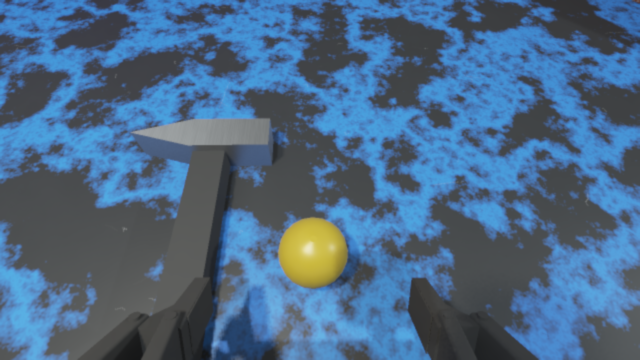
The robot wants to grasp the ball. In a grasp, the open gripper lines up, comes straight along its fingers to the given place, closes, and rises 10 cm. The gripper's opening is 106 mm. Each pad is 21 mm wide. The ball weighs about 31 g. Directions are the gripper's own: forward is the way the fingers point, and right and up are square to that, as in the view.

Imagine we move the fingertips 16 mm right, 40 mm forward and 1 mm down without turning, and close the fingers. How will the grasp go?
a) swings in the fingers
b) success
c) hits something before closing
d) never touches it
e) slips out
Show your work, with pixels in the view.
Open fingertips: [255, 256] and [414, 256]
Their height above the table: 25 mm
Way in: clear.
The fingers overlap it by 19 mm from their tips.
Width at the pads: 44 mm
Once gripped, the pads press on it about 20° from head-on.
Weight: about 31 g
Center of mass: [313, 252]
The pads can hold that.
Answer: b

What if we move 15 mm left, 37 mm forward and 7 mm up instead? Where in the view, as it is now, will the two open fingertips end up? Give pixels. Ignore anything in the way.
[206, 247] and [370, 248]

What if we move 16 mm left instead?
[181, 294] and [380, 294]
